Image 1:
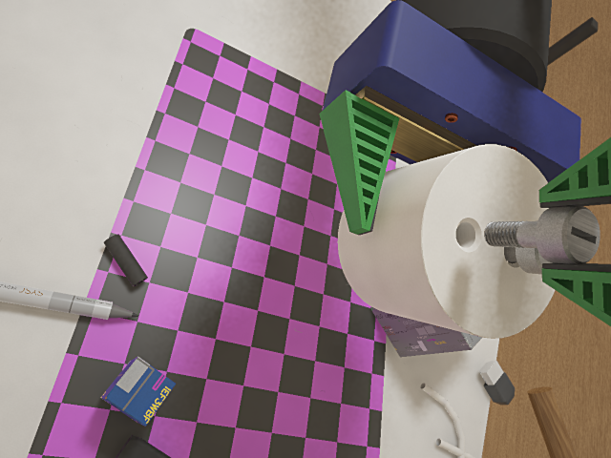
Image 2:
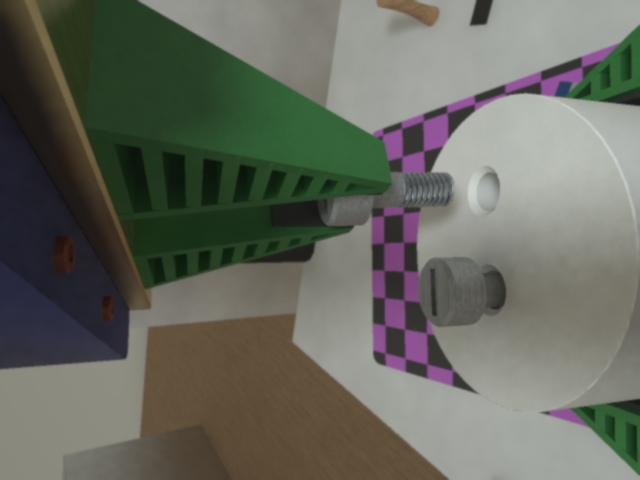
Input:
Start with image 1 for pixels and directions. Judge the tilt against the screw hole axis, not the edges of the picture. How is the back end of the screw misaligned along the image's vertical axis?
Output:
Tilted down
